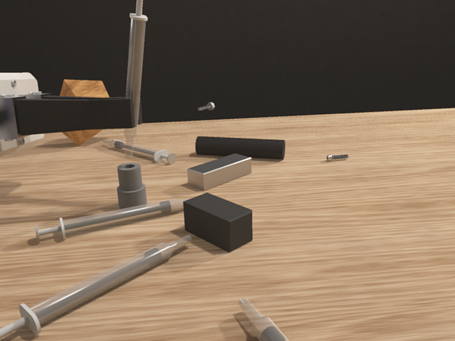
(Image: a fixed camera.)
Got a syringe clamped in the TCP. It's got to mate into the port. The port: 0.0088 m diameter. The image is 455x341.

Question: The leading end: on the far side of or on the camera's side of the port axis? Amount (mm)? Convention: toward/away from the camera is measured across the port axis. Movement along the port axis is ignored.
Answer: Unclear from this view: probably between 3.0 mm to the camera's side and 8.0 mm to the far side. I'd look again from closer, or from another side.
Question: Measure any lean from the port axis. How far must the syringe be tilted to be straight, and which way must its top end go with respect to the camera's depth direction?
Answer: 8 degrees, top end away from the camera
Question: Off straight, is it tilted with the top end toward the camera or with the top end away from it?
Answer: Top toward
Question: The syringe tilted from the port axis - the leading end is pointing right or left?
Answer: left
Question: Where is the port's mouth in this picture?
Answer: x=128, y=166
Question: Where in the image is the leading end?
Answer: x=128, y=157
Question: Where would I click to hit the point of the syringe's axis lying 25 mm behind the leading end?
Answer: x=130, y=124
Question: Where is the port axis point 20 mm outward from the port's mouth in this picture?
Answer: x=125, y=139
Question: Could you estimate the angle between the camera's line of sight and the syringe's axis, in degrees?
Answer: 66
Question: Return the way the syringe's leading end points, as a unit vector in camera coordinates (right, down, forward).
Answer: [-0.16, 0.90, 0.41]
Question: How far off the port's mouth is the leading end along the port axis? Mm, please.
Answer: 7.3 mm
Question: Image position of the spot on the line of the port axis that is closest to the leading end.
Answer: x=127, y=156
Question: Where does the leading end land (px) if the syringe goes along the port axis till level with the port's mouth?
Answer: x=129, y=166
